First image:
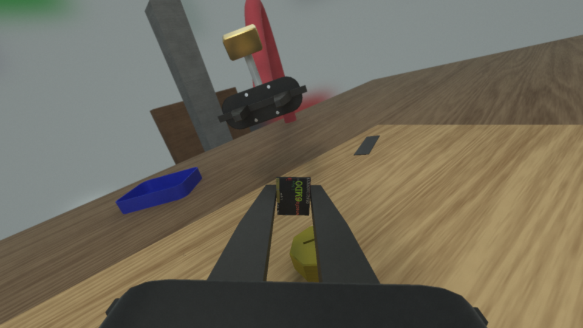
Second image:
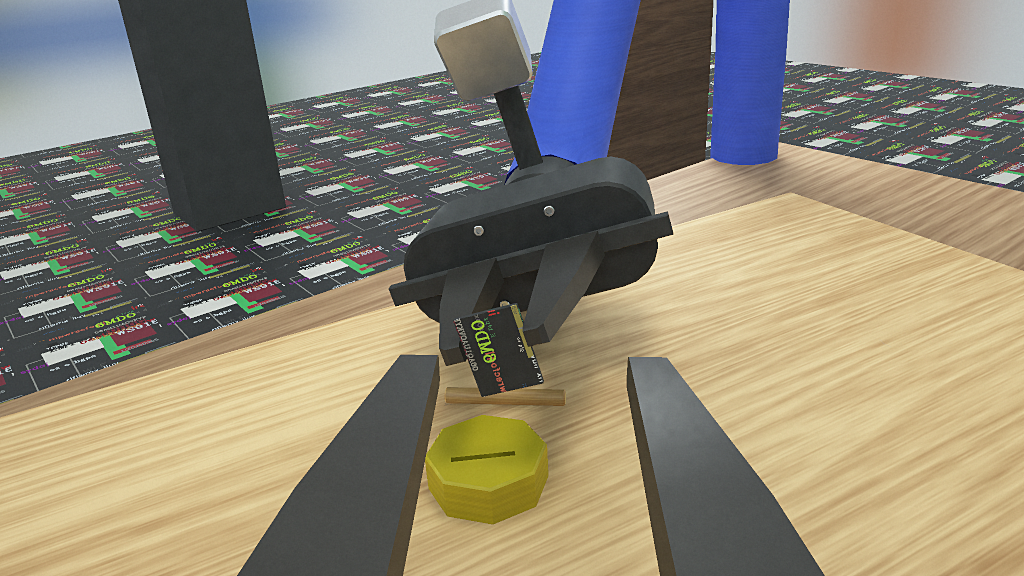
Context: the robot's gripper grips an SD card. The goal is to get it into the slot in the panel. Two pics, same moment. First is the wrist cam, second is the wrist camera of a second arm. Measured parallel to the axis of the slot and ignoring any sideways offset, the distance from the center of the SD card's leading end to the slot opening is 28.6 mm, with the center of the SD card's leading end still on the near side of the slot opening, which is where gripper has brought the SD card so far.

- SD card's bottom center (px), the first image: (293, 214)
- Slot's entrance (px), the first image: (317, 238)
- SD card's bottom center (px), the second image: (512, 389)
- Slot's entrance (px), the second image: (483, 456)
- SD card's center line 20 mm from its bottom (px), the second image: (495, 341)
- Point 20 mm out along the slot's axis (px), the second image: (479, 412)
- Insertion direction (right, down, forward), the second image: [0.06, 0.90, 0.44]
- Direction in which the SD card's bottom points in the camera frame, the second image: [0.31, 0.90, 0.31]
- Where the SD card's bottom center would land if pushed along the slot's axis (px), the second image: (516, 452)
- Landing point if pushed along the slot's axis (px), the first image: (302, 244)

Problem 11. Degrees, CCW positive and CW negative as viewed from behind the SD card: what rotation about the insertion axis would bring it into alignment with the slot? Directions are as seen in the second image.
13°

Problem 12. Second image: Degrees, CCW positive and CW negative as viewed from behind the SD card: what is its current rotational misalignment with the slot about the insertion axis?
-13°

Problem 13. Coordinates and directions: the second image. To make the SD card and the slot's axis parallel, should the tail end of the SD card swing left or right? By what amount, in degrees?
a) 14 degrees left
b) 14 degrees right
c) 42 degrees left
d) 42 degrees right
b

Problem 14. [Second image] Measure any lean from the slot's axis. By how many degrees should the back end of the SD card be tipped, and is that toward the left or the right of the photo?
14°, toward the right.

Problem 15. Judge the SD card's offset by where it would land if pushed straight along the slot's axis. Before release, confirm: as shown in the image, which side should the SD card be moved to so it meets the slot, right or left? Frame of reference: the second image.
Left

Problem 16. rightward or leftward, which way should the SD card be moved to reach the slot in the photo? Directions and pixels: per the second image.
leftward

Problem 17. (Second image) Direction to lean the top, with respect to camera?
Toward the camera.

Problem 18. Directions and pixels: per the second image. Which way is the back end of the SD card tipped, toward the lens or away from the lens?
Away from the lens

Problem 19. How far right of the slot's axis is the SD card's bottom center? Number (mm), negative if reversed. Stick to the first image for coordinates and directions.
-13

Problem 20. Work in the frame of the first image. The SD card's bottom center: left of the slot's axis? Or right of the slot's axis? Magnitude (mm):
13 mm left
